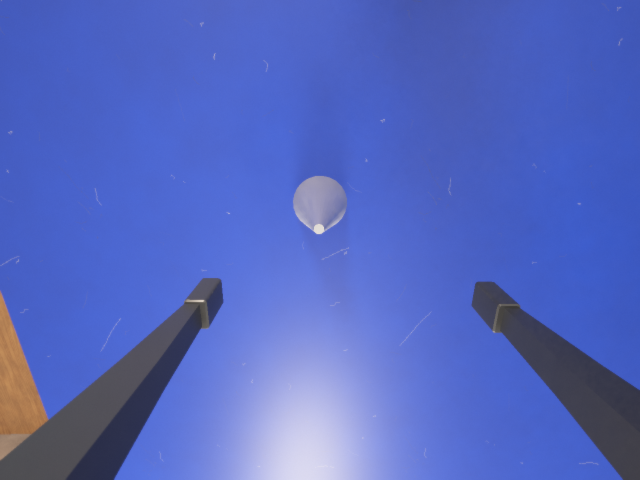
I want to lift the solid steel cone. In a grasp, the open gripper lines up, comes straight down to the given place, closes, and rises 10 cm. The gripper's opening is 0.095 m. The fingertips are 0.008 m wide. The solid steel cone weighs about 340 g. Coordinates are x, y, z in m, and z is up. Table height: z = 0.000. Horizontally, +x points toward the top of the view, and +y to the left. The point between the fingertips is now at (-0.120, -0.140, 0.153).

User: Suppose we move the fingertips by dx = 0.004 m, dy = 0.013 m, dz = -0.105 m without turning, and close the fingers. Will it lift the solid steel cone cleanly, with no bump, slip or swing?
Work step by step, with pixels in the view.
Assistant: Open fingertips: (247, 213) and (387, 214)
Their height above the table: 0.048 m
Way in: clear.
The fingers overlap it by 0.026 m from their tips.
Width at the pads: 0.019 m
Once gripped, the pads press on it about 15° from head-on.
Weight: about 340 g
Center of mass: (319, 209), 0.003 m horizontally from the middle of where it's gripped
The pads can hold that.
Answer: Yes.

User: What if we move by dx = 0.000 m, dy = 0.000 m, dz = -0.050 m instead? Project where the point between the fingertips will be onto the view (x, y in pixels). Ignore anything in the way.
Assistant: (340, 248)

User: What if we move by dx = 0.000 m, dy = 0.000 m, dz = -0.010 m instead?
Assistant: (345, 281)
